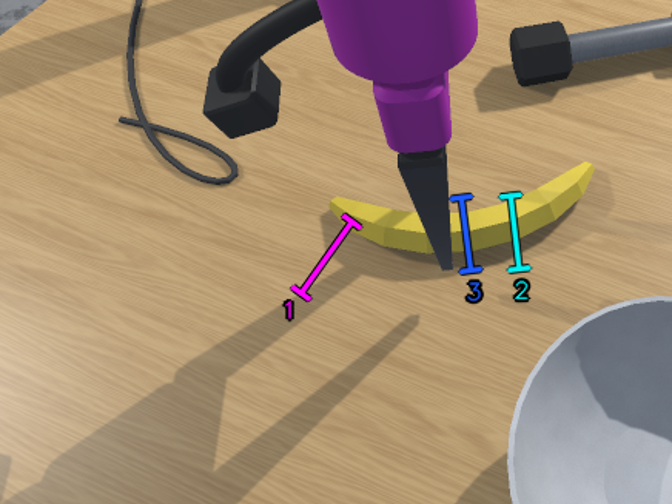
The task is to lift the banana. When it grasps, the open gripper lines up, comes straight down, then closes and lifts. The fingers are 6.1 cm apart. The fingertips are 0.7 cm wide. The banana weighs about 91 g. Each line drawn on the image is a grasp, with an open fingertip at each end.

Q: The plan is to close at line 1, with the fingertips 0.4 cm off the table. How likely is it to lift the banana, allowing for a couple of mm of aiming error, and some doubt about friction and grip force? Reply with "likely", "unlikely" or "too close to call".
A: unlikely
